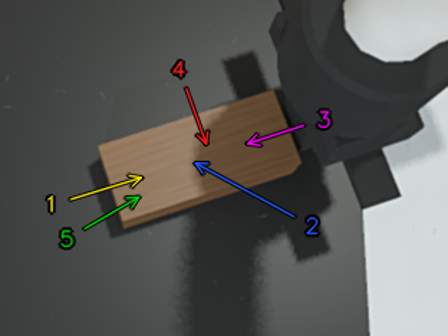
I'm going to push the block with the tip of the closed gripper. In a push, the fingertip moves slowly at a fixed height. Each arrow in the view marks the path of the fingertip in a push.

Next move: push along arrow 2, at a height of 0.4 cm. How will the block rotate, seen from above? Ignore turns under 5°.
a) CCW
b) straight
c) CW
a
